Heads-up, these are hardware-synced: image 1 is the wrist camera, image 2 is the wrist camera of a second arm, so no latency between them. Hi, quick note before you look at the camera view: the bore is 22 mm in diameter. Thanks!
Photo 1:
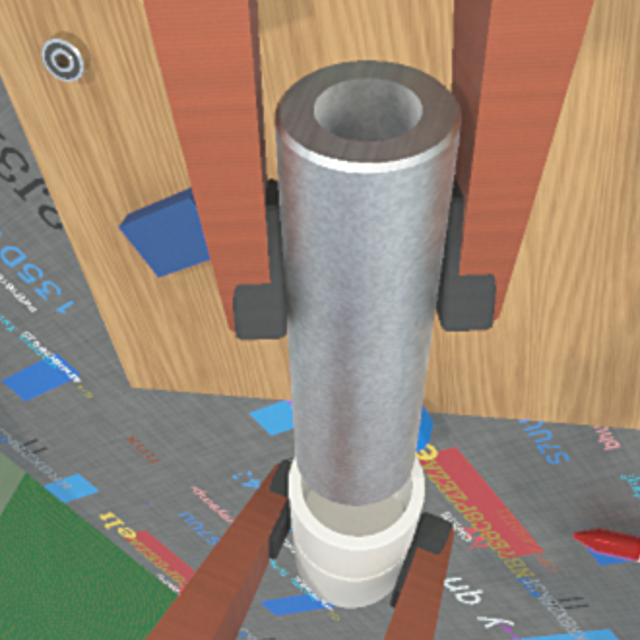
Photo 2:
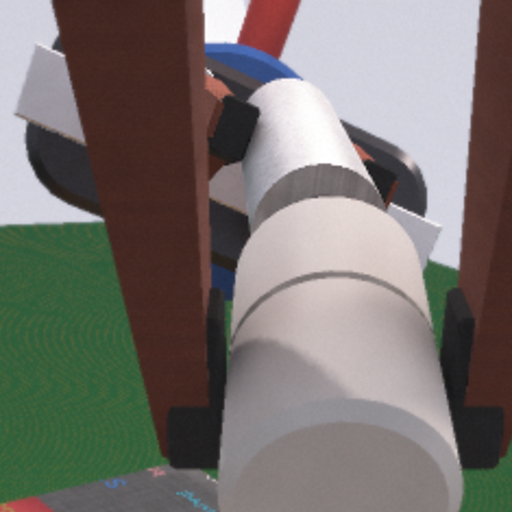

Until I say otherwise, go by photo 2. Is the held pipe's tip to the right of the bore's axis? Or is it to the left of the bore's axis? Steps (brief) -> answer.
Tip at (320, 235), bore at (327, 284)
Gap along the axis ≈ 14.5 mm
Pushed straight in, it lands at (322, 282)
Its miss has a component of 5.2 px to the left
Scale that way ≈ 6.92 px/mm
Offset = 5.2 / 6.92 = 0.8 mm
Answer: Left

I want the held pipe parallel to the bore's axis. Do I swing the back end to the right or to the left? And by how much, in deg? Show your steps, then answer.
Tip at (320, 235)
50 mm back along its center line: (295, 157)
If it were straight, that would be at (314, 115)
The difference has a component of 22.0 px to the left
At about 5.1 px/mm, that's 22.0 / 5.1 = 4.3 mm
Its back end leans asin(4.3 / 50) = 5° that way, so its tip points to the right
Answer: 5 deg right

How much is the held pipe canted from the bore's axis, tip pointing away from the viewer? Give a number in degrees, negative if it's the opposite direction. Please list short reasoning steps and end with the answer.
Tip at (320, 235)
50 mm back along its center line: (295, 157)
If it were straight, that would be at (314, 115)
The difference has a component of 38.5 px away from the viewer
At about 5.12 px/mm, that's 38.5 / 5.12 = 7.5 mm
Its back end leans asin(7.5 / 50) = 9° that way, so its tip points toward the viewer
Answer: -9

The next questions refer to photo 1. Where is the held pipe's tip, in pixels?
(354, 453)

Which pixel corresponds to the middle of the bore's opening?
(356, 482)

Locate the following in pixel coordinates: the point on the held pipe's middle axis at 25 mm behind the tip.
(358, 366)

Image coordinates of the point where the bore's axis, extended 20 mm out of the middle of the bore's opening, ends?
(360, 441)

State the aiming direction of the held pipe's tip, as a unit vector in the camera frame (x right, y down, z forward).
[0.04, 0.63, 0.78]

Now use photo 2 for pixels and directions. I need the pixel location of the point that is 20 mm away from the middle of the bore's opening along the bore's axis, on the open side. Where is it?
(324, 221)

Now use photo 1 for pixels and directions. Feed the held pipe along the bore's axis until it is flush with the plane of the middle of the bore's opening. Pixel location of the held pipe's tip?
(352, 482)

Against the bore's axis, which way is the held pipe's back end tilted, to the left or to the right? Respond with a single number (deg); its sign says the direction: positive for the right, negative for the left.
-2
